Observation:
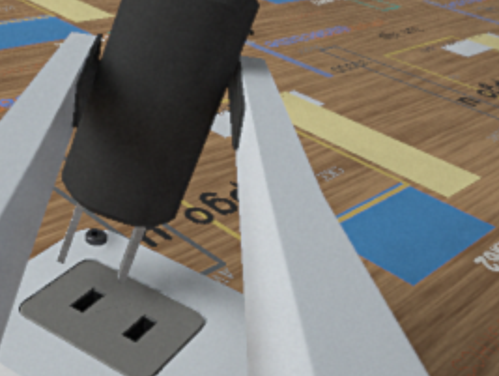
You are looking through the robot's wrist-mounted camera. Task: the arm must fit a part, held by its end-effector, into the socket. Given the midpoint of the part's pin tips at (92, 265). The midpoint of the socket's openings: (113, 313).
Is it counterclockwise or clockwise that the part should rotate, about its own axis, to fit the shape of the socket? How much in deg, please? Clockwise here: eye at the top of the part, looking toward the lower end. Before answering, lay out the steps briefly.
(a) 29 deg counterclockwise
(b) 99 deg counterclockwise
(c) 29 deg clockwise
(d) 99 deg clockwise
Across its lower end, its midline runs from (58, 254) to (125, 276)
Matched to the socket, that would run from (65, 247) to (119, 284)
So it's rolled about 29° counterclockwise
Answer: c
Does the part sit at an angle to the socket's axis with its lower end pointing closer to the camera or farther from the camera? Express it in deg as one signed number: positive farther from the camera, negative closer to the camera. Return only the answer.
-3
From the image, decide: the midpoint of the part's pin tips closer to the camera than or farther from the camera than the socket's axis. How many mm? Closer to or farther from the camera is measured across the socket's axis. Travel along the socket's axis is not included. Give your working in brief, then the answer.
Lower end at (92, 265), socket at (113, 313)
Gap along the axis ≈ 5.5 mm
Pushed straight in, it lands at (89, 288)
Its miss has a component of 22.5 px farther from the camera
Scale that way ≈ 3.14 px/mm
Offset = 22.5 / 3.14 = 7.2 mm
Answer: farther, 7.2 mm
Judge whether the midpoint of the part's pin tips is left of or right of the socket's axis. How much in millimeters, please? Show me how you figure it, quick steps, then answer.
Lower end at (92, 265), socket at (113, 313)
Gap along the axis ≈ 5.5 mm
Pushed straight in, it lands at (89, 288)
Its miss has a component of 27.3 px left
Scale that way ≈ 4.96 px/mm
Offset = 27.3 / 4.96 = 5.5 mm
Answer: left, 5.5 mm
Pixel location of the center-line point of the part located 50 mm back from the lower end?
(175, 42)
